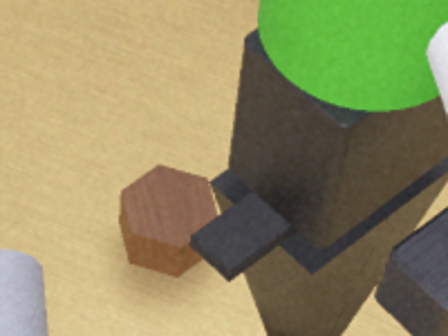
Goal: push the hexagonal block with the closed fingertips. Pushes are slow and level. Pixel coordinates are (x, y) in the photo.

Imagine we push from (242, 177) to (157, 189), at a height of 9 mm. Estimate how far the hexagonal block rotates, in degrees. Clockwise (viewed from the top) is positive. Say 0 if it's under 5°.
-40
